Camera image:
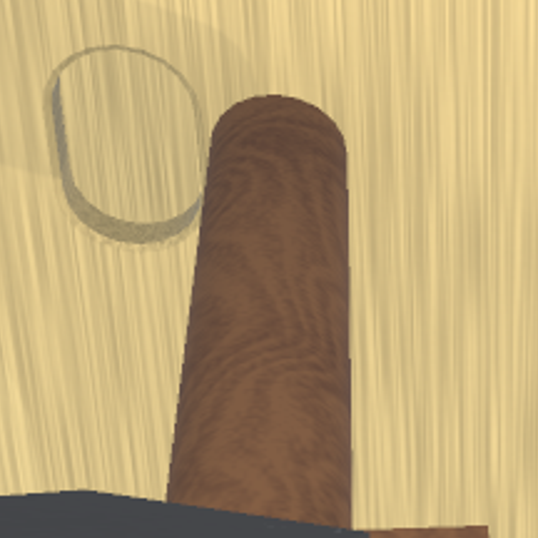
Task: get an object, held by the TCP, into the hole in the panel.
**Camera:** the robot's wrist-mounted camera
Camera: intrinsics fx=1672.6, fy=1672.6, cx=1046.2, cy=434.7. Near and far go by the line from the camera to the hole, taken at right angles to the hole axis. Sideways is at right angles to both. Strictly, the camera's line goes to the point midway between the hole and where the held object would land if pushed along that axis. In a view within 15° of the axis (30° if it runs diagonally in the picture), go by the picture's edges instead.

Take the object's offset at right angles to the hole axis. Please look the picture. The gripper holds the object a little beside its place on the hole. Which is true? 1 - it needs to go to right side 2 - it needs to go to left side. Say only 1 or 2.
2
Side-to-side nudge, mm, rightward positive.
-12.2 mm
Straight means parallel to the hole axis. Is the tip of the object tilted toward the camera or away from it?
toward
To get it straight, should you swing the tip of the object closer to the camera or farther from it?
farther
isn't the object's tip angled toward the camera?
yes
